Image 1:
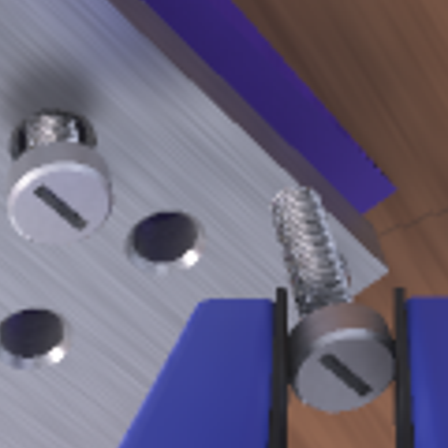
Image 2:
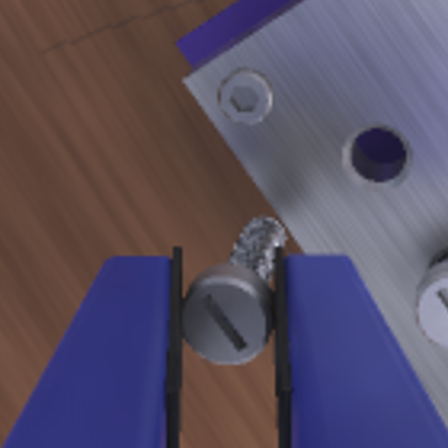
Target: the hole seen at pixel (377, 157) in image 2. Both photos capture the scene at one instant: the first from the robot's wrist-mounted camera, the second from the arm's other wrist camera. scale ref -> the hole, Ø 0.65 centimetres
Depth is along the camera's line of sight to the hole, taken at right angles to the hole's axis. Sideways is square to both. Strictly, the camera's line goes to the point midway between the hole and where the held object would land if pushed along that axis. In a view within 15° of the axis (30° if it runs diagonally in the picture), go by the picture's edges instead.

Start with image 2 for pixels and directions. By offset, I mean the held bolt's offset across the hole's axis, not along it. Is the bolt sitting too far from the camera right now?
Yes
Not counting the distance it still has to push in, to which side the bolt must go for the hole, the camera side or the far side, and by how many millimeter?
To the camera side, 11.6 mm.
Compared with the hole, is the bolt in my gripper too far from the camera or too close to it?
It's too far from the camera.
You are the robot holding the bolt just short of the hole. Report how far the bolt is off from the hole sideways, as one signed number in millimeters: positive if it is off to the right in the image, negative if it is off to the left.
-8.4 mm
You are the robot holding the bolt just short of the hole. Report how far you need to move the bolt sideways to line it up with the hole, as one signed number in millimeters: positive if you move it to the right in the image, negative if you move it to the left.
+8.4 mm
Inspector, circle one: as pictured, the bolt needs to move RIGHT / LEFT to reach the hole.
Right
